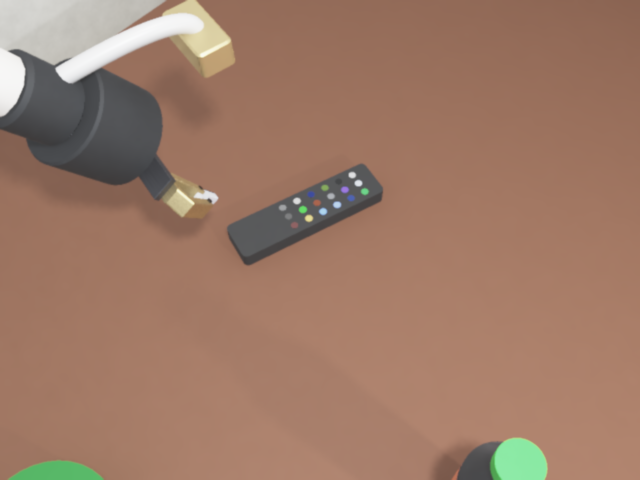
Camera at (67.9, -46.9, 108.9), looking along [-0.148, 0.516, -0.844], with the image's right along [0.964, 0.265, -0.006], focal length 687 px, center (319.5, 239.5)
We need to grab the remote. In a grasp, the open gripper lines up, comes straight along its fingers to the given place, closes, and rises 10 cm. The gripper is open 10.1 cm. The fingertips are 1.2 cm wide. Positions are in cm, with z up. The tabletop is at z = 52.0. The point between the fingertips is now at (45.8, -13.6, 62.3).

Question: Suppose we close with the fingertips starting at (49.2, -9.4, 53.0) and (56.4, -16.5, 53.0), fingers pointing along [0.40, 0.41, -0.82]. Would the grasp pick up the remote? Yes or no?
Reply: Yes
